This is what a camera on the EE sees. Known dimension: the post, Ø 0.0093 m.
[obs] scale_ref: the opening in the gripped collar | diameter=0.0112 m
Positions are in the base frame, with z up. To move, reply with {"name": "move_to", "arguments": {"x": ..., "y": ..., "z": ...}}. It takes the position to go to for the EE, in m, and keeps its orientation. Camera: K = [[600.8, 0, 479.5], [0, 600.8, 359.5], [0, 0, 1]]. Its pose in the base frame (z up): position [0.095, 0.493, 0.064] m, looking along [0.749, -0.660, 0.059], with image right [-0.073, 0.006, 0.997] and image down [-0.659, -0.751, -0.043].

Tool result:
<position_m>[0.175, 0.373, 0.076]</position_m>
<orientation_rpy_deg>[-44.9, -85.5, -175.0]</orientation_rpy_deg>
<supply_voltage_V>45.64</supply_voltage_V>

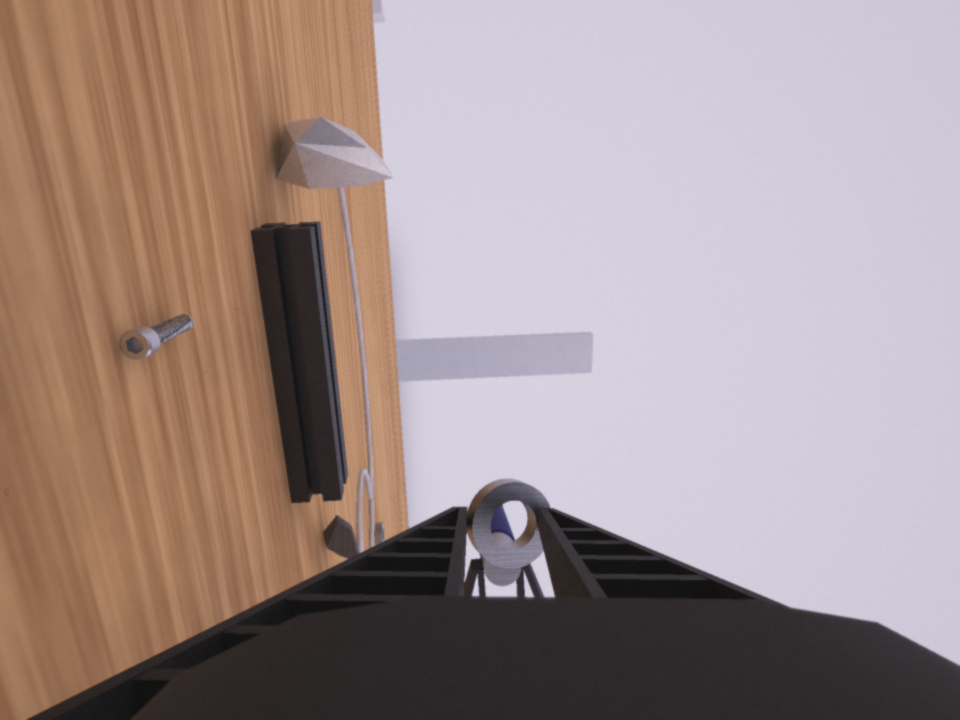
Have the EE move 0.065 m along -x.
{"name": "move_to", "arguments": {"x": 0.110, "y": 0.373, "z": 0.076}}
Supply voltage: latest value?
45.64 V
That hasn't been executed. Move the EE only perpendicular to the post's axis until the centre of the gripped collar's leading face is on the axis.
{"name": "move_to", "arguments": {"x": 0.166, "y": 0.364, "z": 0.075}}
